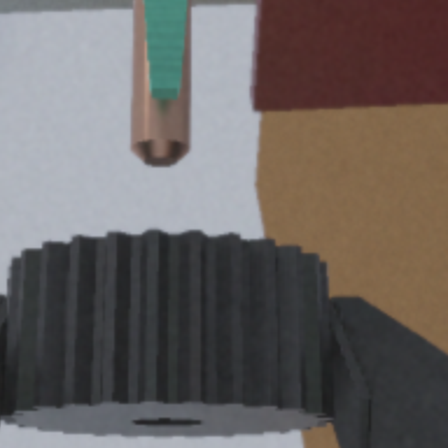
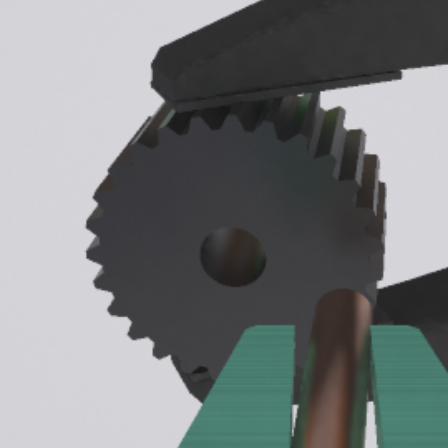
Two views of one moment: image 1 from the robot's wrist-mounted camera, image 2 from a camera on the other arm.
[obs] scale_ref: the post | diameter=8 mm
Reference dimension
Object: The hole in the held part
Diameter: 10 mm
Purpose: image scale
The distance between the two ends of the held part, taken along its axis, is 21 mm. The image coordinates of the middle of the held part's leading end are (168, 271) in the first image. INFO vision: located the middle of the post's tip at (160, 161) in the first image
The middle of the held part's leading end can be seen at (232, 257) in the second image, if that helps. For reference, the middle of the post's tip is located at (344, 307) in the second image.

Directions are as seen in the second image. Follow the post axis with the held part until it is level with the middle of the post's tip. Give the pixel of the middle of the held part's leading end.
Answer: (219, 293)

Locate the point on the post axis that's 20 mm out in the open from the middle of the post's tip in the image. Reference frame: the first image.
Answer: (158, 314)

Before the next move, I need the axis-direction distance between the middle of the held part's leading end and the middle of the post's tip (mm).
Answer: 10.5

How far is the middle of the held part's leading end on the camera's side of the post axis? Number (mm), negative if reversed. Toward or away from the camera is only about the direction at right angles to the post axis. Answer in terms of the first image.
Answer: -17.3

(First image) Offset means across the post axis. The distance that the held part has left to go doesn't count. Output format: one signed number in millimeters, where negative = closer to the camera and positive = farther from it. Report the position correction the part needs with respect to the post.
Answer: -17.3

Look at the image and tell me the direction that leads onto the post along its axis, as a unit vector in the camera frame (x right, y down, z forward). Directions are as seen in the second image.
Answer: [-0.09, 0.37, -0.93]

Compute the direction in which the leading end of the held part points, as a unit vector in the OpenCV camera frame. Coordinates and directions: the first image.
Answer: [0.00, -0.93, 0.37]

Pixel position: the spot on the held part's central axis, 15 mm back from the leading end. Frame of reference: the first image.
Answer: (167, 378)

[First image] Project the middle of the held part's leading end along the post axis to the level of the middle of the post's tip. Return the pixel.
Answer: (169, 200)

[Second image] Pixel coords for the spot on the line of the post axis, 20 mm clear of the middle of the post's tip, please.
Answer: (352, 240)
